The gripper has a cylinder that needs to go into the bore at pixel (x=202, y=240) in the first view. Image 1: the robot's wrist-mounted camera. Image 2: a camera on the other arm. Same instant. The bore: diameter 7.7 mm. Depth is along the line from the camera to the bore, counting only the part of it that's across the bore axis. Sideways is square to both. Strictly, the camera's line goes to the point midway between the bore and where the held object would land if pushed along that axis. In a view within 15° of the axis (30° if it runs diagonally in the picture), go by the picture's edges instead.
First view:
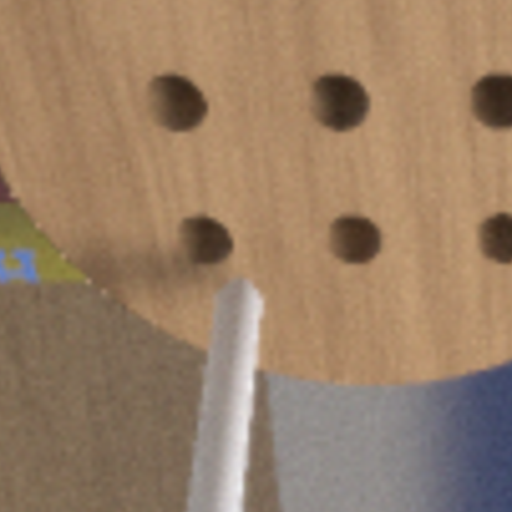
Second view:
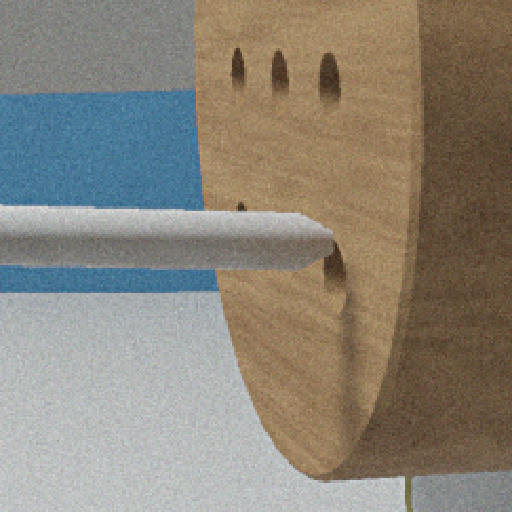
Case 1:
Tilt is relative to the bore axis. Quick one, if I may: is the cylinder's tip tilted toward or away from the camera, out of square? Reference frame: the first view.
Toward

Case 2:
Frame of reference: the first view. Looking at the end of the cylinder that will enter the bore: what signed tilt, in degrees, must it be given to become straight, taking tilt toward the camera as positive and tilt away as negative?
-3°

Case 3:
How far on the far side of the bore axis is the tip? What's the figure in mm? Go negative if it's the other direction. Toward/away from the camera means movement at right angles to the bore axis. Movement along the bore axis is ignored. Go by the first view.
3

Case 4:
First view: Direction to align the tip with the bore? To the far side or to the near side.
Near side

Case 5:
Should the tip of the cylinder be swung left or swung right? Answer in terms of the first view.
It should be swung right.

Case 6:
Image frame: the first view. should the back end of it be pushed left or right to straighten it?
left
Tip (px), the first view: x=240, y=283
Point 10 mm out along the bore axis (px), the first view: x=188, y=285
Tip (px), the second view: x=329, y=242
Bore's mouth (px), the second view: x=334, y=276
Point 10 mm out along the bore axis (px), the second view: x=240, y=281
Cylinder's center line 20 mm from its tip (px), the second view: x=138, y=238
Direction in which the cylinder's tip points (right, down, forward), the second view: [0.98, 0.04, 0.19]
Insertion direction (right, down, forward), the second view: [0.99, -0.03, 0.11]
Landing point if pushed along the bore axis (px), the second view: x=349, y=241
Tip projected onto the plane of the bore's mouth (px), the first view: x=243, y=274
